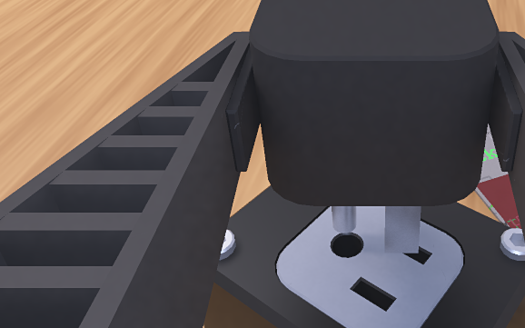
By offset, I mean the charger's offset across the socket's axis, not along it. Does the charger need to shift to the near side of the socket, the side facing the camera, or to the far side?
near
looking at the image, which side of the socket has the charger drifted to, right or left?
right
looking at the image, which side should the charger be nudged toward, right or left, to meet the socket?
left
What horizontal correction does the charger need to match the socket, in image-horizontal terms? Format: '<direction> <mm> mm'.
left 1 mm
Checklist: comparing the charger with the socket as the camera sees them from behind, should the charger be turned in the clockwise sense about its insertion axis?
Yes
